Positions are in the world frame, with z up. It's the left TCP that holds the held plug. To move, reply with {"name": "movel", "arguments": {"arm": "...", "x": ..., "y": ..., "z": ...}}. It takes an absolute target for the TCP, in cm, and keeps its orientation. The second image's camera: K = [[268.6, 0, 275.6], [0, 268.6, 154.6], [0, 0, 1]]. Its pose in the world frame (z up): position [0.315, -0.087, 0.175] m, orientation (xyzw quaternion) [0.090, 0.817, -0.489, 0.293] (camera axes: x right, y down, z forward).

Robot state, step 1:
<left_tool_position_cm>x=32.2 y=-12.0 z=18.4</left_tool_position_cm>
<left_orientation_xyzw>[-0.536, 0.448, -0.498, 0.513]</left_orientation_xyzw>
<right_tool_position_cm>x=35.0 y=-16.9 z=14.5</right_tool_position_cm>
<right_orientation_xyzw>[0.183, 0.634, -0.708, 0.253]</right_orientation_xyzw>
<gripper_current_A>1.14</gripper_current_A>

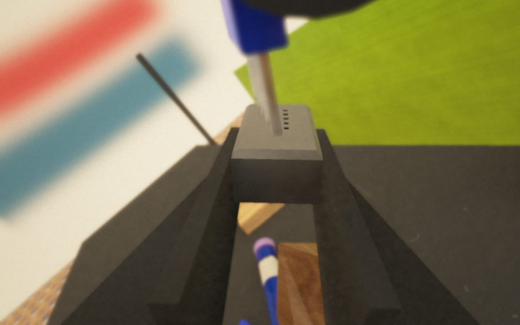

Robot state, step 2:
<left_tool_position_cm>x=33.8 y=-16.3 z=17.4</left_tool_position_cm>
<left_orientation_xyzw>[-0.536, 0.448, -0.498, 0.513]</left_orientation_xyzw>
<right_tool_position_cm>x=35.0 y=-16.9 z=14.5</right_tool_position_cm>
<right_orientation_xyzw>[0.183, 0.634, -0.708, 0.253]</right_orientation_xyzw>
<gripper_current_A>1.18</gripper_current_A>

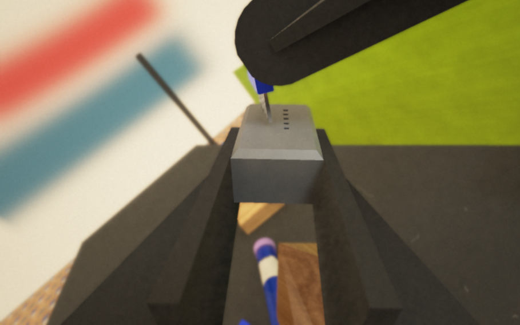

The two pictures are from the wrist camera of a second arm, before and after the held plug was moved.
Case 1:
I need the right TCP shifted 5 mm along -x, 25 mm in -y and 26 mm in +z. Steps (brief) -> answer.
Now at x=35.0 y=-16.9 z=14.5
Move by x=-0.5 y=-2.5 z=2.6
x: 35.0 - 0.5 = 34.5
y: -16.9 - 2.5 = -19.4
z: 14.5 + 2.6 = 17.1
Answer: {"name": "movel", "arguments": {"arm": "right", "x": 34.5, "y": -19.4, "z": 17.1}}
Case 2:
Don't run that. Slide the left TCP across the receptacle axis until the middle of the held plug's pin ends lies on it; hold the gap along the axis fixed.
{"name": "movel", "arguments": {"arm": "left", "x": 33.3, "y": -16.3, "z": 17.0}}
